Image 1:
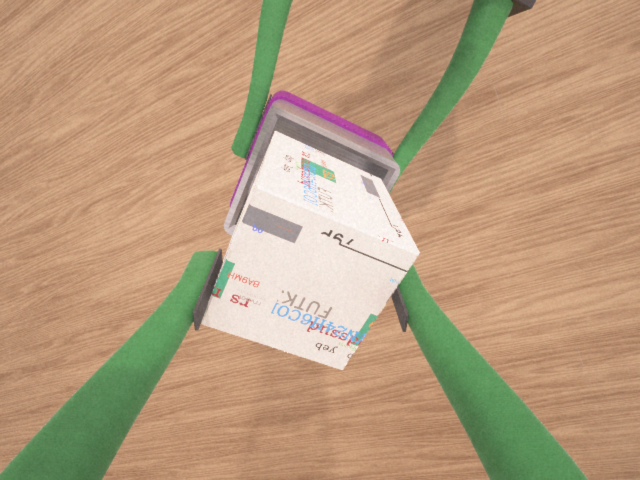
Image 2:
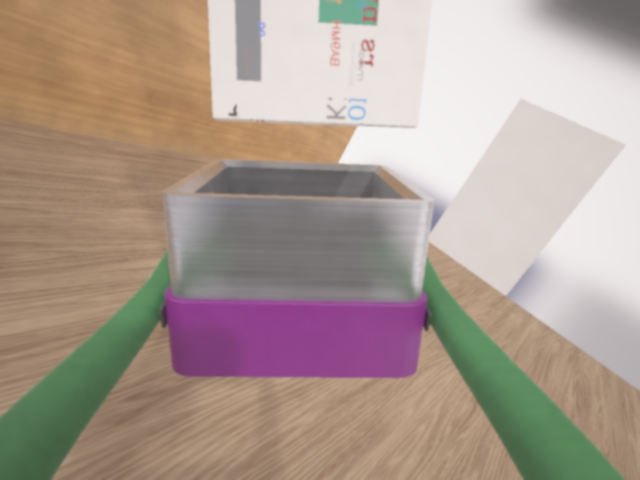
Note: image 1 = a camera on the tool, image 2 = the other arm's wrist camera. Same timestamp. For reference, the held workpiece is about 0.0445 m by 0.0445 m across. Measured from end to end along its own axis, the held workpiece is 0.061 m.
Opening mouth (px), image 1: (309, 199)
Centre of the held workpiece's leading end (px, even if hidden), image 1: (305, 204)
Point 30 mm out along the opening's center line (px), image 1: (310, 229)
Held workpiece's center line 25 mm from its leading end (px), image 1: (305, 232)
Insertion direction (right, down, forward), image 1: [-0.03, -0.45, 0.89]
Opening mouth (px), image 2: (301, 175)
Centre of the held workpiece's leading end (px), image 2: (314, 121)
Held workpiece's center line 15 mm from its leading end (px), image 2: (316, 61)
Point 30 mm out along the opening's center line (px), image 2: (304, 62)
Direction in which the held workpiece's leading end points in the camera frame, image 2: [-0.04, 0.95, 0.32]
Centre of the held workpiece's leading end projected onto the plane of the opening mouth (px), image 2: (312, 177)
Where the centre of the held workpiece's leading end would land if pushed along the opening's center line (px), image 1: (305, 191)
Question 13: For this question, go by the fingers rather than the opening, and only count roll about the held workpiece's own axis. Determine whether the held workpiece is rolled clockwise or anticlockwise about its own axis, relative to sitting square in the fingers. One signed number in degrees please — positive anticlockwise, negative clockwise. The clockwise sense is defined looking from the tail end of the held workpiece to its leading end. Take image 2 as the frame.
-23.1
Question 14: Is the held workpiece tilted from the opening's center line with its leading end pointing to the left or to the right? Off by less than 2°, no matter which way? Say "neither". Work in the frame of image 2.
neither
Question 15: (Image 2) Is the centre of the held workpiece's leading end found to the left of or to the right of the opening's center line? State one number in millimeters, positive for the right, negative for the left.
3.1
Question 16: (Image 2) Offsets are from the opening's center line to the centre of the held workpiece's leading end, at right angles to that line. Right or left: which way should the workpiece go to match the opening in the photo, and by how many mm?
Left, 3.1 mm
